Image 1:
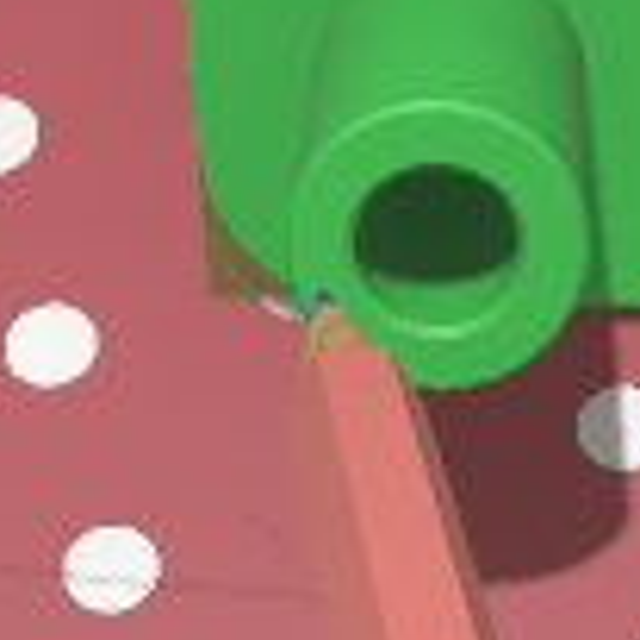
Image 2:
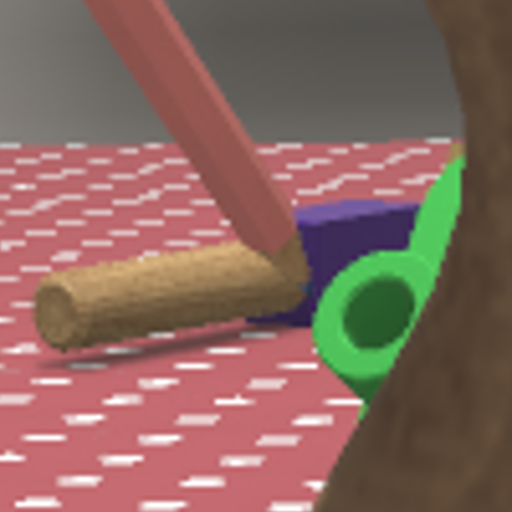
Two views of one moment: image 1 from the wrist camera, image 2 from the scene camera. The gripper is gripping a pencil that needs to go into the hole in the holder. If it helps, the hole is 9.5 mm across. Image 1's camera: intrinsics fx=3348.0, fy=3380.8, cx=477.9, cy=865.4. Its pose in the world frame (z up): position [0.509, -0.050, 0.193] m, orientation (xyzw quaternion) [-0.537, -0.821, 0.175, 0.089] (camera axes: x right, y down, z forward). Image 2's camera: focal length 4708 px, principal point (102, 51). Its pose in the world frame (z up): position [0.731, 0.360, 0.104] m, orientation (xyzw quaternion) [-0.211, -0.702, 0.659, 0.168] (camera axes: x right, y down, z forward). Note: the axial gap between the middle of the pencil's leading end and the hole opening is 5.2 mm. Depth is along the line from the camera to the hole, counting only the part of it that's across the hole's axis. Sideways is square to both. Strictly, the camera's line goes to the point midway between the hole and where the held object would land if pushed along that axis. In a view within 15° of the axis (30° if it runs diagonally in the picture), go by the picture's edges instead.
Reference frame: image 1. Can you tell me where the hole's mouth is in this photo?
(436, 252)
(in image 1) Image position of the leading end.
(322, 295)
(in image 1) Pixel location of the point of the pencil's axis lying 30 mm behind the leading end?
(382, 521)
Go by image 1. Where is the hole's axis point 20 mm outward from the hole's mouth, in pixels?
(425, 403)
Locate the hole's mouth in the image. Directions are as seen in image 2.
(376, 313)
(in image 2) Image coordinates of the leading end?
(311, 293)
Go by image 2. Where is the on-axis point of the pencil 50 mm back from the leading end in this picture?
(172, 76)
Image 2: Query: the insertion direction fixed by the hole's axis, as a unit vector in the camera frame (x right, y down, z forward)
[0.49, 0.50, 0.72]
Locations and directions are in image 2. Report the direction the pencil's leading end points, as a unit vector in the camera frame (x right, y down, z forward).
[0.34, 0.52, 0.78]
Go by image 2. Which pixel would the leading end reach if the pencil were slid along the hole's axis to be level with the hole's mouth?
(331, 313)
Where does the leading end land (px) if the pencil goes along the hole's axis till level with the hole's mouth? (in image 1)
(328, 259)
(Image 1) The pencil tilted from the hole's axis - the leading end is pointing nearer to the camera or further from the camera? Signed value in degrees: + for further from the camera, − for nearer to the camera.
4
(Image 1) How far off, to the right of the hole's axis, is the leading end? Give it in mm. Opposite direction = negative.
-6
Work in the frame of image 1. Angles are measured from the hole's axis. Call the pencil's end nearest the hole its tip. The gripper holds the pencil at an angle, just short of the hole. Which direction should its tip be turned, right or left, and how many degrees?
Right, 9 degrees
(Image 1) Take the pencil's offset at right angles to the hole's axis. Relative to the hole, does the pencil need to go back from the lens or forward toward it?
Forward toward the lens, 1 mm.
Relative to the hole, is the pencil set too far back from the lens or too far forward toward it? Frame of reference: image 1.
Too far back from the lens, 1 mm.
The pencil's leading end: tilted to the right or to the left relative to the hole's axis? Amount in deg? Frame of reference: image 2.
Left, 7 degrees
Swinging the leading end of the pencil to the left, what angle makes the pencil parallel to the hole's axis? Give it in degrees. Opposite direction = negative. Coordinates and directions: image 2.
-7
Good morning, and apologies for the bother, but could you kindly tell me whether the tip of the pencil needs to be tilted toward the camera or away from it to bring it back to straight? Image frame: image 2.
Toward
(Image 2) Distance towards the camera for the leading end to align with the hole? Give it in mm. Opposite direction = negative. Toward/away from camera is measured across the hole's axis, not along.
5
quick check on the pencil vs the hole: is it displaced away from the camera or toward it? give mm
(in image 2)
away from the camera, 5 mm
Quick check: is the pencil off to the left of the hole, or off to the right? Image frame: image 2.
It's off to the left.
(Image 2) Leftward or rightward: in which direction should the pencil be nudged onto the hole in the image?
Rightward
